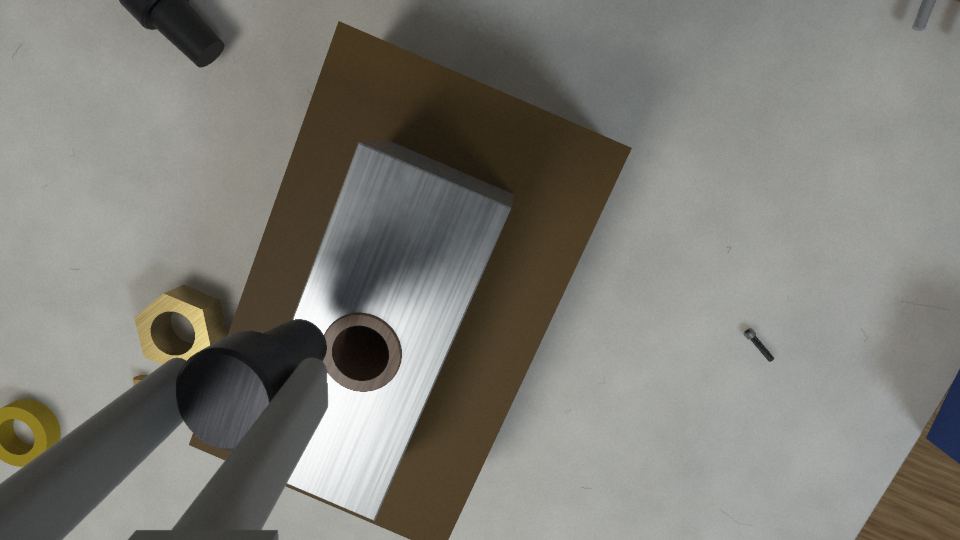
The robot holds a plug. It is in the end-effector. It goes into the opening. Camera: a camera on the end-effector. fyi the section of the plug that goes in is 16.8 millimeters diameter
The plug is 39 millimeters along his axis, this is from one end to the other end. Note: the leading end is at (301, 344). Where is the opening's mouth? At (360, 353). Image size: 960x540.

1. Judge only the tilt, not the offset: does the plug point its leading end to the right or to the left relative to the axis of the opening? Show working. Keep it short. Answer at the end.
Leading end at (301, 344)
30 mm back along its center line: (243, 386)
If it were straight, that would be at (256, 387)
The difference has a component of 13.0 px to the left
At about 4.31 px/mm, that's 13.0 / 4.31 = 3.0 mm
Its tail end leans asin(3.0 / 30) = 6° that way, so its leading end points to the right
So: right
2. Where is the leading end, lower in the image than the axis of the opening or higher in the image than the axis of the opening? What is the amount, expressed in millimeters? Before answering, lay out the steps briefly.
Leading end at (301, 344), opening at (360, 353)
Gap along the axis ≈ 18.0 mm
Pushed straight in, it lands at (322, 325)
Its miss has a component of 27.0 px toward the top of the picture
Scale that way ≈ 3.22 px/mm
Offset = 27.0 / 3.22 = 8.4 mm
So: 8.4 mm higher
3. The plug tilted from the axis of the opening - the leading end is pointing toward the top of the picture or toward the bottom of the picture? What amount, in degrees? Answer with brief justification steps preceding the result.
Leading end at (301, 344)
30 mm back along its center line: (243, 386)
If it were straight, that would be at (256, 387)
The difference has a component of 0.0 px toward the bottom of the picture
At about 4.19 px/mm, that's 0.0 / 4.19 = 0.0 mm
Its tail end leans asin(0.0 / 30) = 0° that way
So: 0°
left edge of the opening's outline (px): (331, 352)
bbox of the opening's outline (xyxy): [331, 325, 389, 381]
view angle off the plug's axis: 31°
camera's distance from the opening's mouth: 19.9 cm
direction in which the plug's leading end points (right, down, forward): [0.17, -0.19, 0.97]
